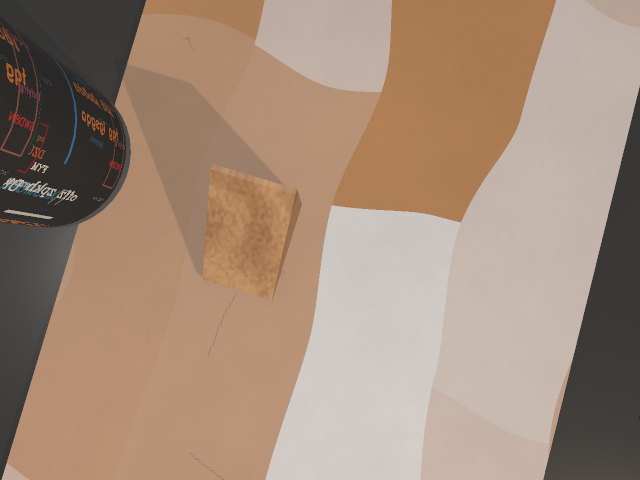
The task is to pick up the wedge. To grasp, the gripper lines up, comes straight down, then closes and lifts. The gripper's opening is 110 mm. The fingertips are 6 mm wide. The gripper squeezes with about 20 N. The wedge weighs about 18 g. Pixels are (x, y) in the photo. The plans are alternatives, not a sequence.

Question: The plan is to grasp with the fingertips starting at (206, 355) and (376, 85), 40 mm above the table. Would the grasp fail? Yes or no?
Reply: Yes

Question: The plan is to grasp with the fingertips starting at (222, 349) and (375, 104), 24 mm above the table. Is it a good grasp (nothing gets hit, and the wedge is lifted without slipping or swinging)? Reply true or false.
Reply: false
